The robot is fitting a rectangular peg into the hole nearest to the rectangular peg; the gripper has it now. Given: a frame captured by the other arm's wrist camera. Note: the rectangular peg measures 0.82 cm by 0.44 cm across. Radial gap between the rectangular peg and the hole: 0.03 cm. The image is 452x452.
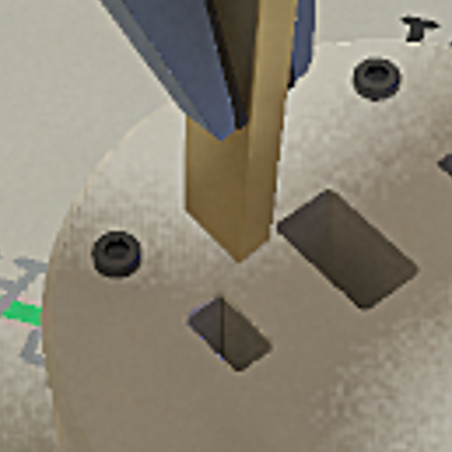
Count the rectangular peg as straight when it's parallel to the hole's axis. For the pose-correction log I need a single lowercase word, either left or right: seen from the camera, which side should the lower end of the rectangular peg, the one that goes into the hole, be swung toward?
right
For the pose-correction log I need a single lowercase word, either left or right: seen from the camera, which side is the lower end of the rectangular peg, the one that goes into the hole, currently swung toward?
left
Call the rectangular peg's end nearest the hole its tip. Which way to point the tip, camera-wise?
Toward the camera.
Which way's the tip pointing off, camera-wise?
Away from the camera.
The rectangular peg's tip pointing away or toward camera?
away
